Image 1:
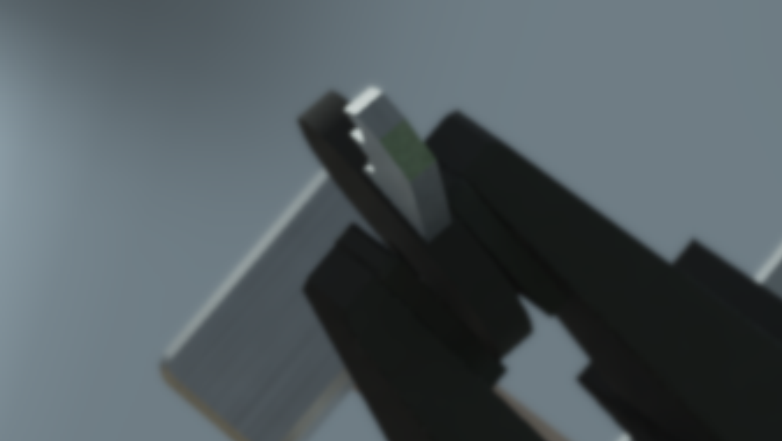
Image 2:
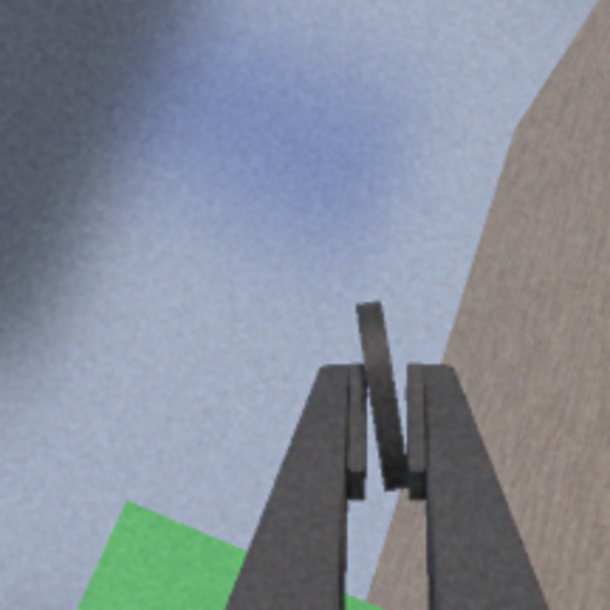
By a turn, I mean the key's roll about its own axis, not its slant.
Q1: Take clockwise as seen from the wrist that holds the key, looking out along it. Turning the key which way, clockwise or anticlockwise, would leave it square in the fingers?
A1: Clockwise
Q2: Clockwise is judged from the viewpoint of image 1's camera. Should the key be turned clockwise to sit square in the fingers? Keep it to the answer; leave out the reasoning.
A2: No
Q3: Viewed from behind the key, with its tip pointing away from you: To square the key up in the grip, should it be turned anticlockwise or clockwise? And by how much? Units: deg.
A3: Clockwise, 8.7°
